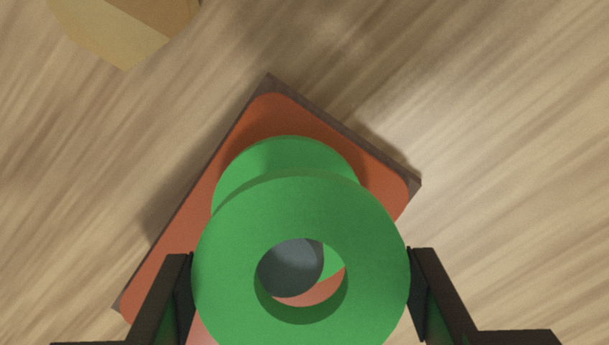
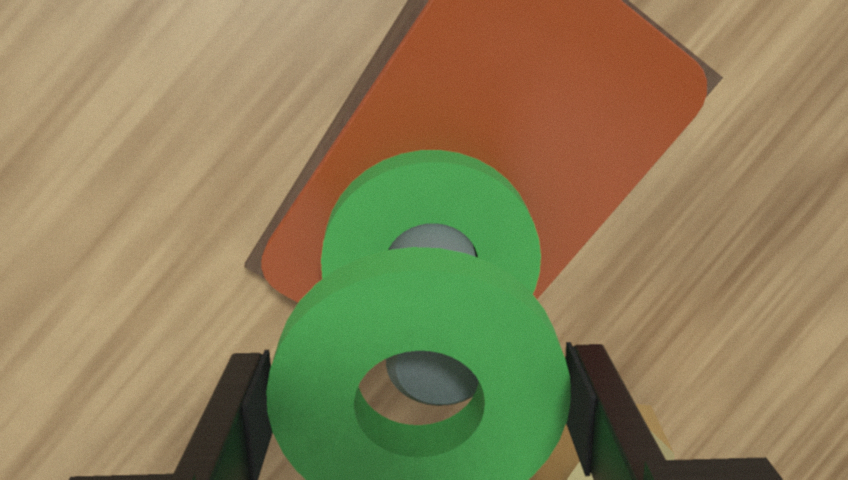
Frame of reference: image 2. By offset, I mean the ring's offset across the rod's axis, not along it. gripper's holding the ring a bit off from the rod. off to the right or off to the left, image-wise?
to the left
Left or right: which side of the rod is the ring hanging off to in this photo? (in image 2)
left
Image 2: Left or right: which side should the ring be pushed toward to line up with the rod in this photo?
right
